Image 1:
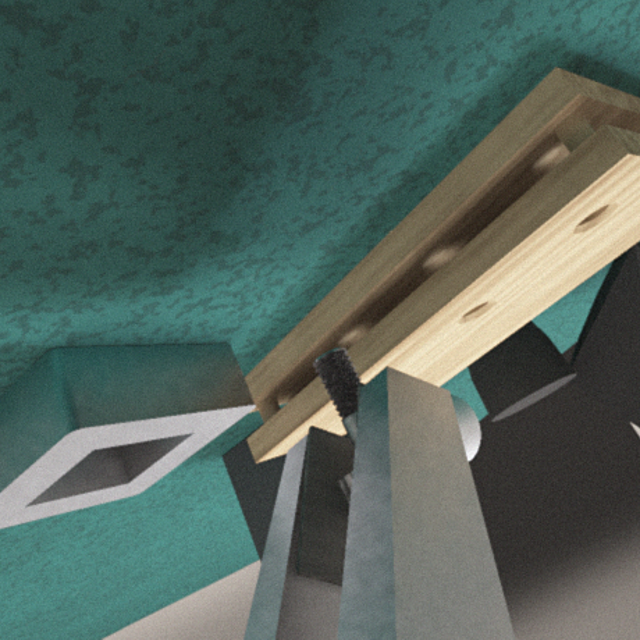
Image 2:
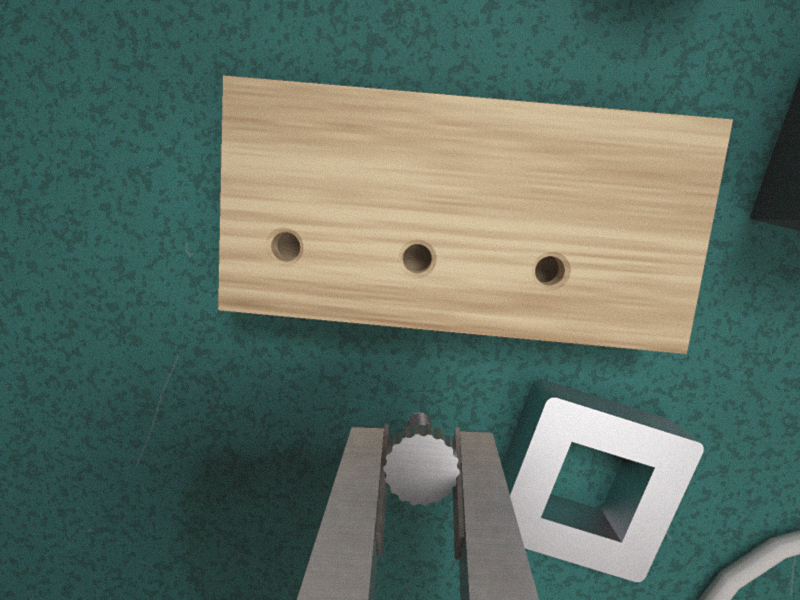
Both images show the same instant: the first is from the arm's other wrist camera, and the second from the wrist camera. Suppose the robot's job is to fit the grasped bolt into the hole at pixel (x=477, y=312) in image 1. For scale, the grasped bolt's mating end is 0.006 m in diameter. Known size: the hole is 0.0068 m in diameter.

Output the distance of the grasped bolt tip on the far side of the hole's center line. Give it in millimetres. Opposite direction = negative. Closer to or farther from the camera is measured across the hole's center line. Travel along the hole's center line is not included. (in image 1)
-28.4
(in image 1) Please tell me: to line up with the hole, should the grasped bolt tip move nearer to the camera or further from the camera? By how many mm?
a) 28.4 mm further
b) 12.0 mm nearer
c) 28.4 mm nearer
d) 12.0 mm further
a
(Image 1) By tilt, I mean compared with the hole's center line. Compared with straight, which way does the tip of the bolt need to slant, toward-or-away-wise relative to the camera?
Away from the camera
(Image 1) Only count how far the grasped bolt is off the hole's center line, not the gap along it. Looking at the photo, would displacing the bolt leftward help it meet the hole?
No
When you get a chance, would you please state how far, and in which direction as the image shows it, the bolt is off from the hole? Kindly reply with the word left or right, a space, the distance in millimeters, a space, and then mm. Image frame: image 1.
left 26.8 mm
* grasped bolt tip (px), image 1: (328,355)
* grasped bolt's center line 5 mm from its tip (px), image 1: (343,383)
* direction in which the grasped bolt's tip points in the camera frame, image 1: [-0.46, -0.80, 0.39]
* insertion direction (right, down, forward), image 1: [-0.43, -0.79, 0.44]
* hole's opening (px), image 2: (417,259)
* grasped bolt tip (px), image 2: (419,423)
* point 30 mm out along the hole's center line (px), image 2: (415,274)
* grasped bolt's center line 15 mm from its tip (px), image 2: (420,451)
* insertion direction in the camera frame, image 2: [0.03, -0.17, 0.99]
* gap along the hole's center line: 1.4 mm
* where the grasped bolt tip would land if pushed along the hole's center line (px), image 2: (419,421)
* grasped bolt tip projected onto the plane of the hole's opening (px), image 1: (325,348)
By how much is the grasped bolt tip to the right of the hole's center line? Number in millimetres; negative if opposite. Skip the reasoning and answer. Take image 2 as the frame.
1.2
